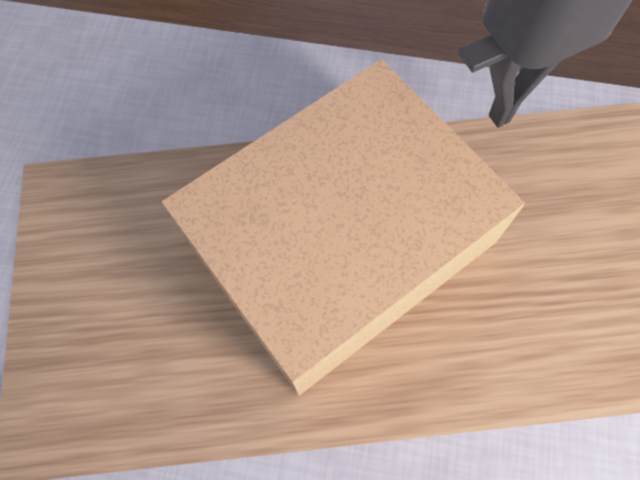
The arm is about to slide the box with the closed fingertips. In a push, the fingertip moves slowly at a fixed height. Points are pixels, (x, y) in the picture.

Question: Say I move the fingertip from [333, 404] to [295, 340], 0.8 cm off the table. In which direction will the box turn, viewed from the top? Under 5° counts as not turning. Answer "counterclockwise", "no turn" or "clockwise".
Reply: clockwise
